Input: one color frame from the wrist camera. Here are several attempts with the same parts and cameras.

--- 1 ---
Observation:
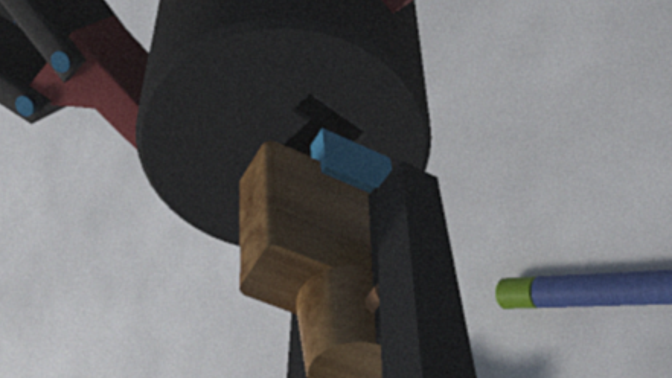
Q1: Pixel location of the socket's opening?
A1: (314, 137)
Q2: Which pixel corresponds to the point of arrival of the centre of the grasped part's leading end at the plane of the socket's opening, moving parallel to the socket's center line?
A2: (334, 99)
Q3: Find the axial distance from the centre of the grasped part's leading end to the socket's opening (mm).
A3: 19.7

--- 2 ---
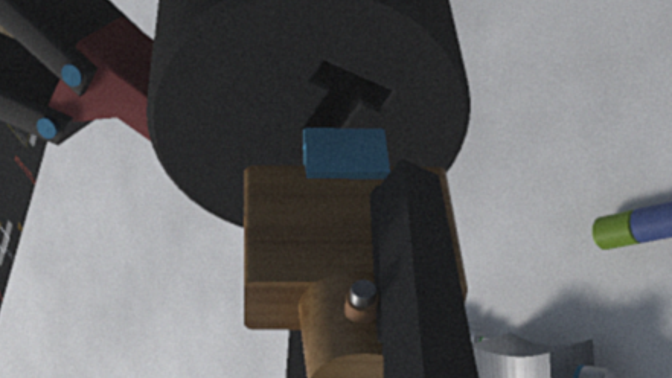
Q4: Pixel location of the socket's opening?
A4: (339, 106)
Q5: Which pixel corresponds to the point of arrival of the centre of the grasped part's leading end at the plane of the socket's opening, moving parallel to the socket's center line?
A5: (338, 122)
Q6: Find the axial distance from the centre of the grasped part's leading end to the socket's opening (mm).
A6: 9.2

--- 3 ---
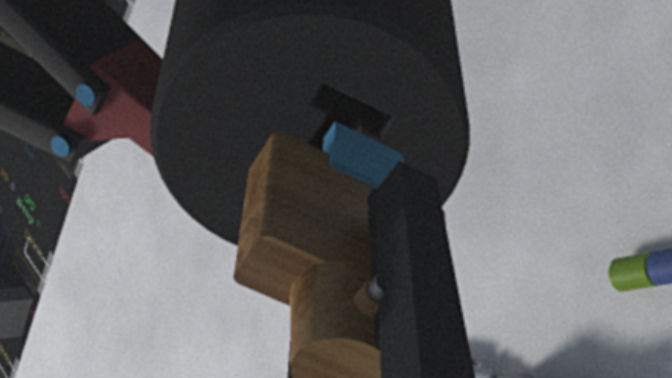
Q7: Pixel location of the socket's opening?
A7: (338, 130)
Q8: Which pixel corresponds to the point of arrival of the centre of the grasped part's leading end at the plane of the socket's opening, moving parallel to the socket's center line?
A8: (349, 135)
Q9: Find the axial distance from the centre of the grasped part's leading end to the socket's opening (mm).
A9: 7.7

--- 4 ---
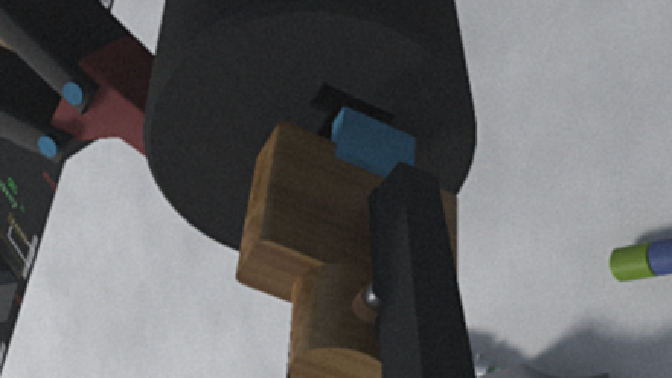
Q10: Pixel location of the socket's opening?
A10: (340, 130)
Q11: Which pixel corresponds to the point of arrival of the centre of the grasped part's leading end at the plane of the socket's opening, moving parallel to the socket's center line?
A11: (361, 139)
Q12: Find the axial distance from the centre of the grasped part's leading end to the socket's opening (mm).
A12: 1.8

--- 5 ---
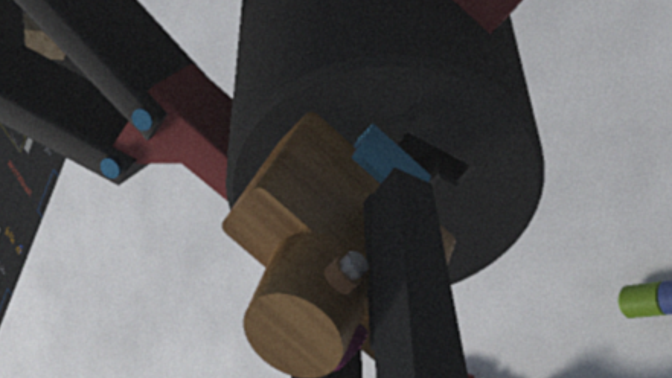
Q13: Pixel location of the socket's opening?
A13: (416, 176)
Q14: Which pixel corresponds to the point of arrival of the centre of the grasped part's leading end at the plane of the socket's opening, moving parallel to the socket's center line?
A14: (377, 159)
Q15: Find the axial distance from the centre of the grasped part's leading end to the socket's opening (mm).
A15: 3.4

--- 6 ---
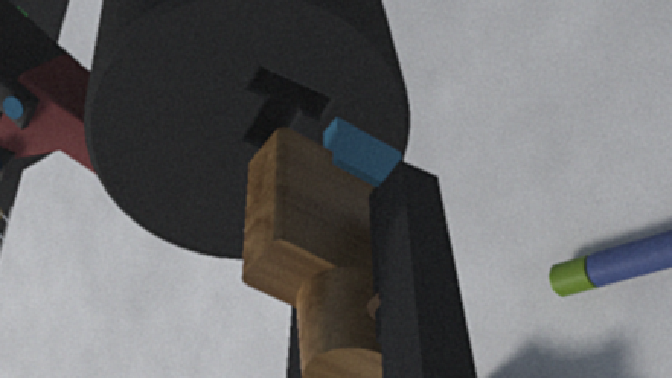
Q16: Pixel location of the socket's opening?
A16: (278, 115)
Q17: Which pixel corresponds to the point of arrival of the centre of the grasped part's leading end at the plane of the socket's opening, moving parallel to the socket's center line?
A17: (341, 132)
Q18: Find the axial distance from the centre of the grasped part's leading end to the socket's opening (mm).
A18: 7.8
